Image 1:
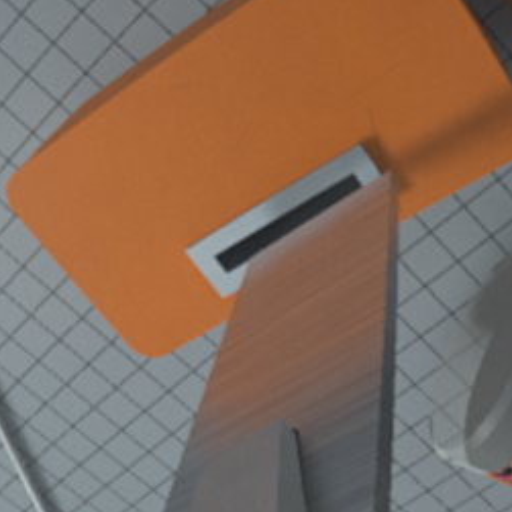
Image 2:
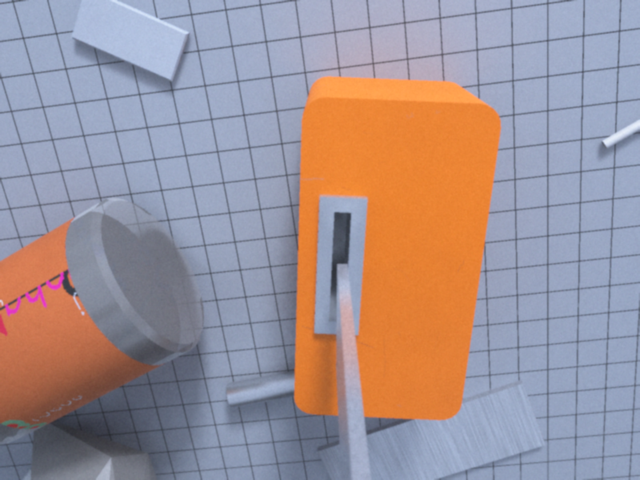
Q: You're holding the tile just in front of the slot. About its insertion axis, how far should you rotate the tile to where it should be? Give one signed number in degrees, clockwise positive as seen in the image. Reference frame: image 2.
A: +2°
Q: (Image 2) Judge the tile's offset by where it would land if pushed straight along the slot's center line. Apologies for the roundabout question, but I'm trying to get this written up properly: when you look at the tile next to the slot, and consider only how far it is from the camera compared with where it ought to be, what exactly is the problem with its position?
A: It's too far from the camera
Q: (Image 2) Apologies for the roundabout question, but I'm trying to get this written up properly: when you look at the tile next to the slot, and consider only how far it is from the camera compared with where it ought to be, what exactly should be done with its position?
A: Move it closer to the camera
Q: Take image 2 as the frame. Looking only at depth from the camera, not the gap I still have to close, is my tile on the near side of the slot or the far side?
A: It's on the far side.
